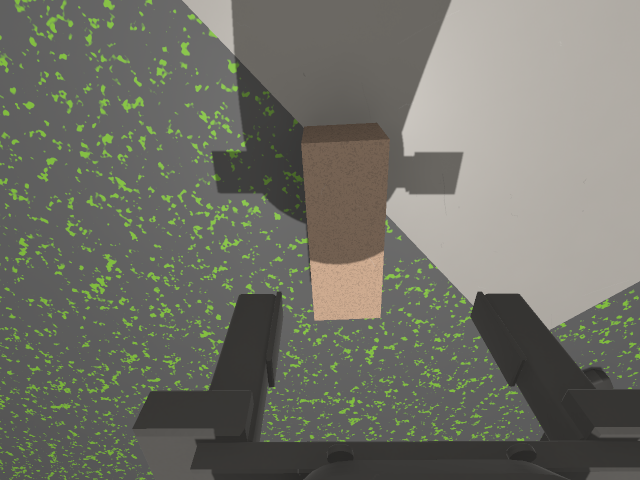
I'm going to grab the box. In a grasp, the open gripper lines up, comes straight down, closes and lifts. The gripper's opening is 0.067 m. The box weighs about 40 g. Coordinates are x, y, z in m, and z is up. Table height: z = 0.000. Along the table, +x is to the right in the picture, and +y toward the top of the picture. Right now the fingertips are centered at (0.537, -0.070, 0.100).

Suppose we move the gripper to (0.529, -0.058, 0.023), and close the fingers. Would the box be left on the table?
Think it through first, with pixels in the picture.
Open fingertips: (280, 190) and (406, 190)
Their height above the table: 0.023 m
Way in: clear.
The fingers overlap it by 0.015 m from their tips.
Width at the pads: 0.039 m
Once gripped, the pads press on it head-on.
Weight: about 40 g
Center of mass: (344, 226), 0.024 m horizontally from the middle of where it's gripped
The pads can hold that.
Answer: No

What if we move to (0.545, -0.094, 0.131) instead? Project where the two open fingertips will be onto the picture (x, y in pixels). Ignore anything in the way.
(304, 431) and (522, 430)

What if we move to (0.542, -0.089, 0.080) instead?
(302, 306) and (458, 306)

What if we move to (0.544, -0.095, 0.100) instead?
(305, 352) and (478, 352)

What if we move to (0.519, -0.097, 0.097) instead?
(241, 351) and (410, 351)
